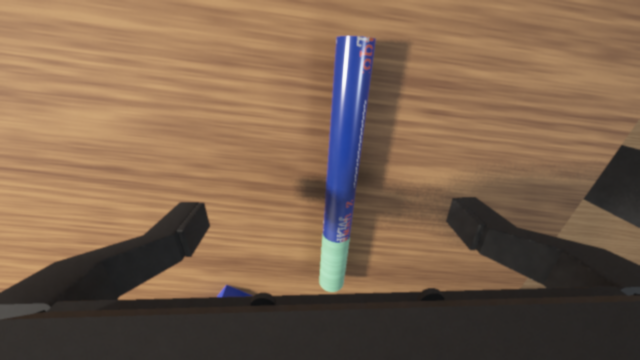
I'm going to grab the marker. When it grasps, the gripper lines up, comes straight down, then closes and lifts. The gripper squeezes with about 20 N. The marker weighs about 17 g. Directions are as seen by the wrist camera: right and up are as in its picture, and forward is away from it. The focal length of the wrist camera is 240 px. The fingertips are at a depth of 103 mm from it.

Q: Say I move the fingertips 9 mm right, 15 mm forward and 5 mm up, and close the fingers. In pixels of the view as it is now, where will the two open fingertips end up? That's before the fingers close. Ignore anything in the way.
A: (240, 199) and (449, 195)

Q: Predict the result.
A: The fingers miss it, and close on air.

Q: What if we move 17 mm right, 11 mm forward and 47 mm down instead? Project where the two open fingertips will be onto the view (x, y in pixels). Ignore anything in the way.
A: (254, 309) and (470, 303)
